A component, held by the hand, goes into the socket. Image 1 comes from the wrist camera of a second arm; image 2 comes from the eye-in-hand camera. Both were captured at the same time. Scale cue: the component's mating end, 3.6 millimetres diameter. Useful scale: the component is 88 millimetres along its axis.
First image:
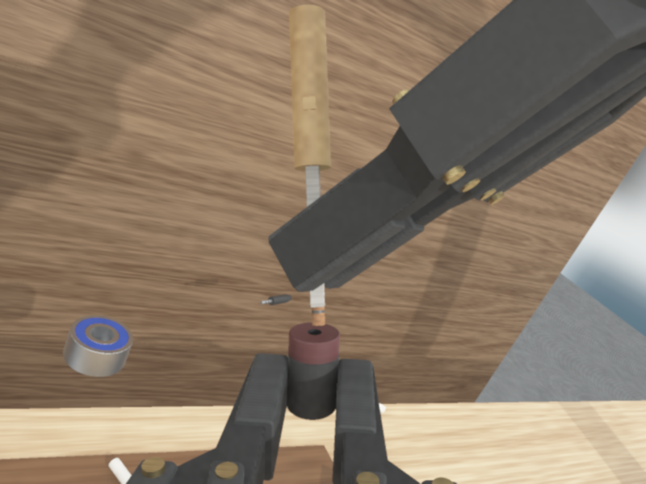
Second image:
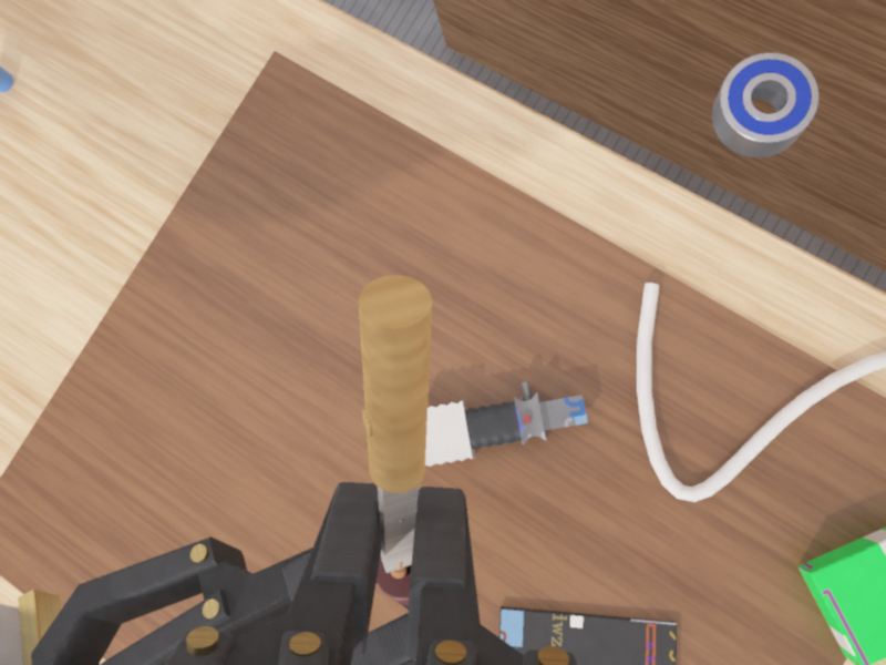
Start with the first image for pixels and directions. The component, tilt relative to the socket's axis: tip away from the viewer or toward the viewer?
Toward
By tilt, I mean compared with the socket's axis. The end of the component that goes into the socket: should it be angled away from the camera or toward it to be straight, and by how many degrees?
Away from the camera, 18°
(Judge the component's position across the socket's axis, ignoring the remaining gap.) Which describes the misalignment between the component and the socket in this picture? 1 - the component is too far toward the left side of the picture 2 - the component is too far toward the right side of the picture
2
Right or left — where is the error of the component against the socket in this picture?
Right
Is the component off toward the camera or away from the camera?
toward the camera
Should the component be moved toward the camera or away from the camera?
away from the camera
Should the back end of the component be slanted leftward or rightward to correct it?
It should be slanted rightward.
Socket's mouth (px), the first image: (314, 332)
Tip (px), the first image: (318, 325)
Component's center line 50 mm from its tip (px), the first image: (312, 146)
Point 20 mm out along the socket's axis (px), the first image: (317, 264)
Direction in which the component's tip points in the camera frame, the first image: [0.04, 1.00, -0.04]
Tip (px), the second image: (398, 571)
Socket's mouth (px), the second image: (404, 567)
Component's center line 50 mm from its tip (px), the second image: (397, 450)
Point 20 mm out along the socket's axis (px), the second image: (379, 545)
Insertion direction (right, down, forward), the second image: [0.22, 0.48, 0.85]
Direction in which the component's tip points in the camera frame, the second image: [-0.04, 0.66, 0.75]
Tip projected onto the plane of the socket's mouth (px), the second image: (401, 573)
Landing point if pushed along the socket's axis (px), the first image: (318, 333)
